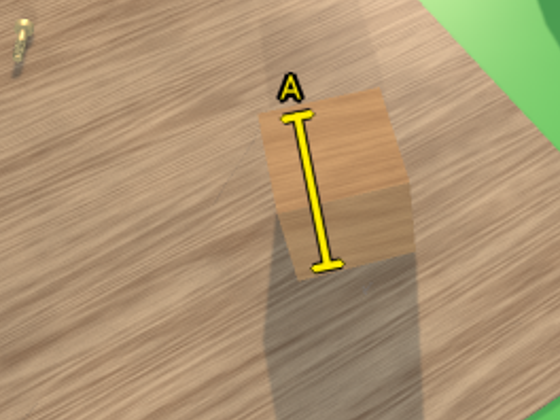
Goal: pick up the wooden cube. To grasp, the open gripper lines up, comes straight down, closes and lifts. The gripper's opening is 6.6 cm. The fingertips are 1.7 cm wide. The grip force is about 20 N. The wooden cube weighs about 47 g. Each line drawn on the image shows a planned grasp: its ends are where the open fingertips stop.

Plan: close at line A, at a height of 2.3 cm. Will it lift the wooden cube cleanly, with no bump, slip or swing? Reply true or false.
true
